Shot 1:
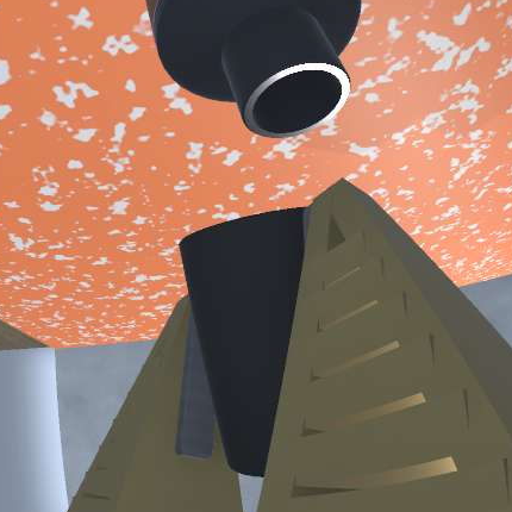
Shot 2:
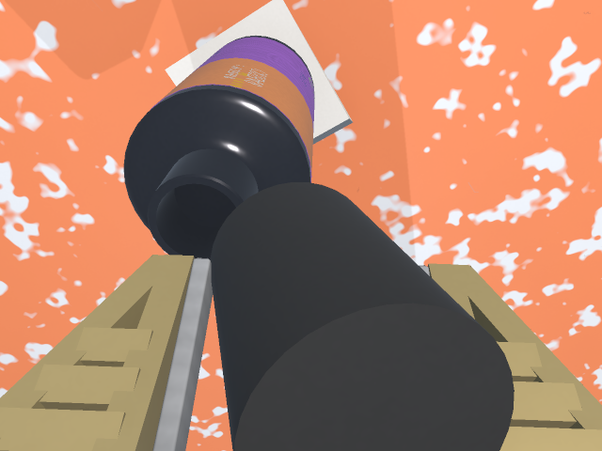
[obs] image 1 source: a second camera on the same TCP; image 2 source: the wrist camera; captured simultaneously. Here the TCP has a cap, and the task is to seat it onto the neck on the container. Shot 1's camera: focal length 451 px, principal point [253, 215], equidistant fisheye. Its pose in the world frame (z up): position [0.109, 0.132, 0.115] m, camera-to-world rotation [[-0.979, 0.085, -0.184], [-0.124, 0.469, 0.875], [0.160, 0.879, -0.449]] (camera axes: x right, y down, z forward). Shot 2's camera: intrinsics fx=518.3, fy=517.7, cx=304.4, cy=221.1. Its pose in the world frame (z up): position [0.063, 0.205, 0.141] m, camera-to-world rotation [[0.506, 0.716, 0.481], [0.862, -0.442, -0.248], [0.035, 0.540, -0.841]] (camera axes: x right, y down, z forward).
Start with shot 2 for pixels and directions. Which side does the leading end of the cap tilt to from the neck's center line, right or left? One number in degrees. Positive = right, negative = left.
-12
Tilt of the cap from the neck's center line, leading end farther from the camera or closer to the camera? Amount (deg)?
farther, 11°
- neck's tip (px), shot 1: [298, 103]
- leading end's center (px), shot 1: [254, 227]
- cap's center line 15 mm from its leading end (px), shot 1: [278, 337]
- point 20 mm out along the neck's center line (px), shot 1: [358, 243]
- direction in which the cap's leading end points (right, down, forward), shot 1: [-0.21, -0.96, 0.17]
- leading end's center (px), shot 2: [294, 262]
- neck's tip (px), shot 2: [198, 223]
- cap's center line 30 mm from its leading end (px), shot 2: [379, 430]
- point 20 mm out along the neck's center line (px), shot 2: [159, 306]
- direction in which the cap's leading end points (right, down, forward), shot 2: [-0.22, -0.33, 0.92]
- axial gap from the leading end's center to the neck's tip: 10.2 mm
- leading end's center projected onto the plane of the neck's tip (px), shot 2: [297, 224]
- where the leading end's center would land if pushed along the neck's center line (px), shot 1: [234, 165]
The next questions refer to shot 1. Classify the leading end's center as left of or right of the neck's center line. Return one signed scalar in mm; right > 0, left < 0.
-11.1
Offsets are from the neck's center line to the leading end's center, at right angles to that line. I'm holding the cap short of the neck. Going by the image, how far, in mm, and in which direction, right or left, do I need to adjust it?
11.1 mm, right
